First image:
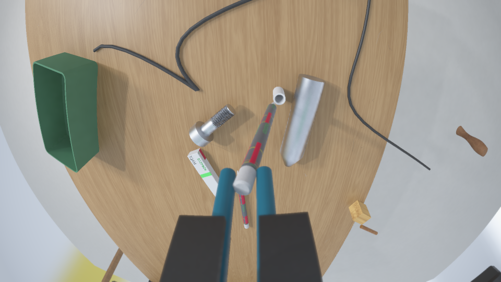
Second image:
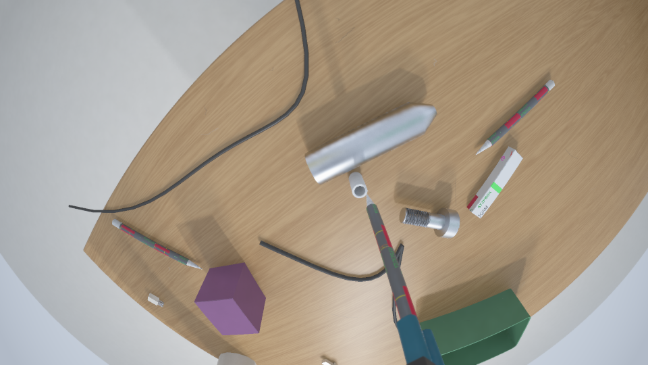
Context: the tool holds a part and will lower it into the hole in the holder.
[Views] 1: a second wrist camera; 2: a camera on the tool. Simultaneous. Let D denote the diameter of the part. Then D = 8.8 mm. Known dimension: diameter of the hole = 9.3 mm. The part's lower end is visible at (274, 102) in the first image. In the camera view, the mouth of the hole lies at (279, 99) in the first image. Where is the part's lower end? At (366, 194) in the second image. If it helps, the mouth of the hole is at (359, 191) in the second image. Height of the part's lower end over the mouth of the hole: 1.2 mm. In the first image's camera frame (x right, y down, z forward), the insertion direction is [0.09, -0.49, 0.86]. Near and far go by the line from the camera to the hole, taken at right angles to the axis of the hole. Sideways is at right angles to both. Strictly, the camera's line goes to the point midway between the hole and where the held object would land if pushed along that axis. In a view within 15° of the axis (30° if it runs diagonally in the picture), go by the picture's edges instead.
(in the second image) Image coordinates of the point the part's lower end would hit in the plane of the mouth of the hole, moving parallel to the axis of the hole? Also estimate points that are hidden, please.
(366, 193)
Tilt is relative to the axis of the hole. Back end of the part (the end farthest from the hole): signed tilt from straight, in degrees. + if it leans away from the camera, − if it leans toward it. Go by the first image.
-3°
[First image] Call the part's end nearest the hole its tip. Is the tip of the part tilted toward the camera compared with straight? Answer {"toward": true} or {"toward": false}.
{"toward": false}
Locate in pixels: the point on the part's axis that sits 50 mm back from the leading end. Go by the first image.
(267, 119)
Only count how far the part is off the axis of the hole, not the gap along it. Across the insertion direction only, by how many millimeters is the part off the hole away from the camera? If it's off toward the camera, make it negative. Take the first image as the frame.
+2.4 mm
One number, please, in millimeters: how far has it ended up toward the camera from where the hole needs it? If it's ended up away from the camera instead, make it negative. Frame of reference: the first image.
-2.4 mm
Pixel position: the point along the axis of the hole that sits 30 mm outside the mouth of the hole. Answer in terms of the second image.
(365, 208)
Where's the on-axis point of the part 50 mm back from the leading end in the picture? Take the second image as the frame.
(380, 233)
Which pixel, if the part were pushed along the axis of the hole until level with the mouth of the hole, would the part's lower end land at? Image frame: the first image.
(274, 101)
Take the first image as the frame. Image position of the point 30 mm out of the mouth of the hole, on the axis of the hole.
(280, 109)
